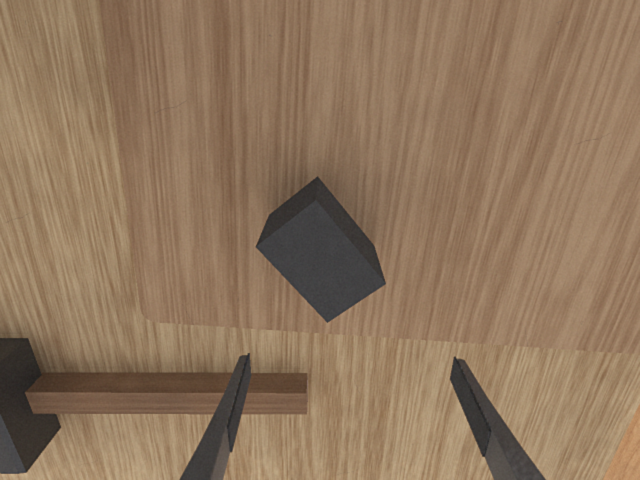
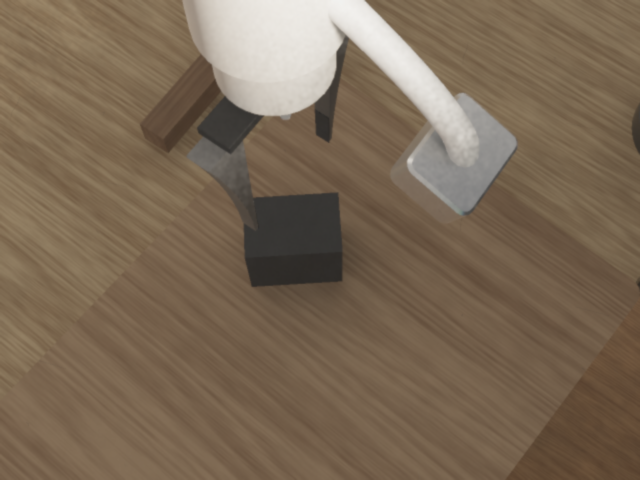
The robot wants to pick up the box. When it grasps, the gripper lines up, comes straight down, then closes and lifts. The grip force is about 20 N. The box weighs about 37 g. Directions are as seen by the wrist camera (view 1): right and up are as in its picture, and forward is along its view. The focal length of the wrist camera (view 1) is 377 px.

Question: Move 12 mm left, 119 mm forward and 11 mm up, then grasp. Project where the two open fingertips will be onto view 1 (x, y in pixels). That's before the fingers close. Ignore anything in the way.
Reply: (266, 285) and (367, 287)

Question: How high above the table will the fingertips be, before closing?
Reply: 32 mm

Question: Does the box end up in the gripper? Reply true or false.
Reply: false

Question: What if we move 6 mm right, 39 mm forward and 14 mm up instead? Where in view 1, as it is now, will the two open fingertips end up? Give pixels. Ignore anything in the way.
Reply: (280, 302) and (432, 304)

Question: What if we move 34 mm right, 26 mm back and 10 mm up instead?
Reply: (363, 358) and (618, 362)

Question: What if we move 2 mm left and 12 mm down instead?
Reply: (244, 400) and (445, 404)

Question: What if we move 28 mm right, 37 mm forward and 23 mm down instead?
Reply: (334, 389) and (488, 392)

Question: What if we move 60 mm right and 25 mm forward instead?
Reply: (415, 343) and (582, 346)

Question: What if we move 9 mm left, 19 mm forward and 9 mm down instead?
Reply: (234, 370) and (409, 374)

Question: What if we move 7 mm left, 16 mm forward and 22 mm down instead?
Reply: (239, 408) and (416, 411)
